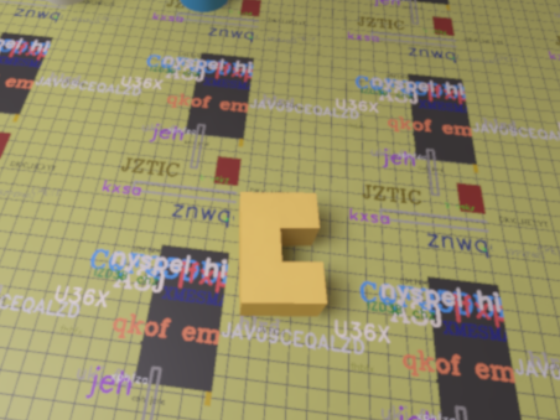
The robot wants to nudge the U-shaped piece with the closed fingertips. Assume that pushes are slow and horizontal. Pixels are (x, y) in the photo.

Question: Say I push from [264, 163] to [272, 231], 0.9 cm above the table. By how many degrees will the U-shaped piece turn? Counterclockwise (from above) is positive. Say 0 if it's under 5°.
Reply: 0

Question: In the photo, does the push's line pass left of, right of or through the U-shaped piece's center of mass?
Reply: Through it

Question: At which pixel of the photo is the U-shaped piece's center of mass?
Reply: [275, 253]

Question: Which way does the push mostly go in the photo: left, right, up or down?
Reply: down
